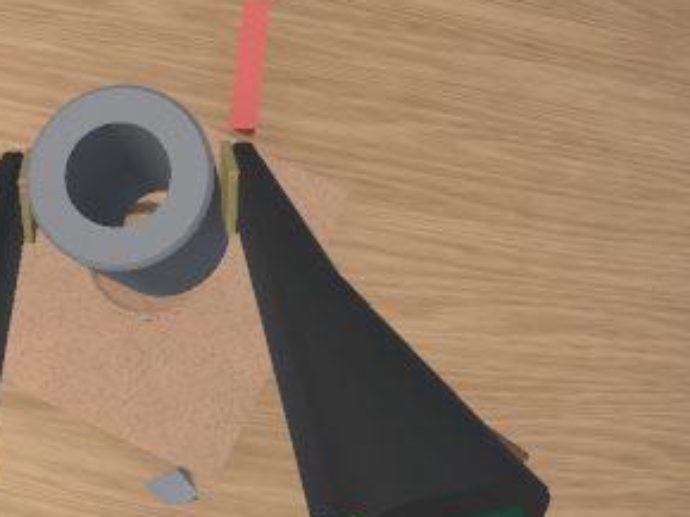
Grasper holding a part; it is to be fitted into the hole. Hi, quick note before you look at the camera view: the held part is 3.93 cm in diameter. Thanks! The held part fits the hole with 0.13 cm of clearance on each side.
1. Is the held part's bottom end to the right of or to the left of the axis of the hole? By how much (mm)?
Right, 3.2 mm
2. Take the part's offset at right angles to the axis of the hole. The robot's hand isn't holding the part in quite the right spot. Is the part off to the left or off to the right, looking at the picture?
It's off to the right.
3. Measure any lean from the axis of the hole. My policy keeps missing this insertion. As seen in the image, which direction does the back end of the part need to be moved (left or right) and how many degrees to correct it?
Right, 9 degrees
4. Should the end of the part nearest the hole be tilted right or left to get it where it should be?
left
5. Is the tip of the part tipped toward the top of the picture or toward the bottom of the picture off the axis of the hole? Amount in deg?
0 degrees
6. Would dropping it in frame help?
No
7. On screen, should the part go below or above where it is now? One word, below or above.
above
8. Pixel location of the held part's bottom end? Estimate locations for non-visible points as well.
[161, 228]
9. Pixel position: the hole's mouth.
[146, 254]
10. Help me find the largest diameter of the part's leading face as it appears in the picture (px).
136 px
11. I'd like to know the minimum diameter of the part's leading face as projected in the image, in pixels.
132 px
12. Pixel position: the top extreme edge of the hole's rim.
[146, 200]
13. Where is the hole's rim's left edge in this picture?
[91, 253]
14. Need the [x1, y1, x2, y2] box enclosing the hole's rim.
[92, 200, 201, 308]
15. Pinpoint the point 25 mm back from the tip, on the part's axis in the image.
[148, 213]
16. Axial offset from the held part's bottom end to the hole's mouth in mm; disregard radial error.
Hard to tell from nearly end-on: roughly 57 to 88 mm. A side view would help.
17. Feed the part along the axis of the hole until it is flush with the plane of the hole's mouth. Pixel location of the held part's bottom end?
[155, 259]
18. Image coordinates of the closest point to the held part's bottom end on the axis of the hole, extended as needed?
[150, 221]
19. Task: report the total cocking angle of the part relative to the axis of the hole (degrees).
9 degrees
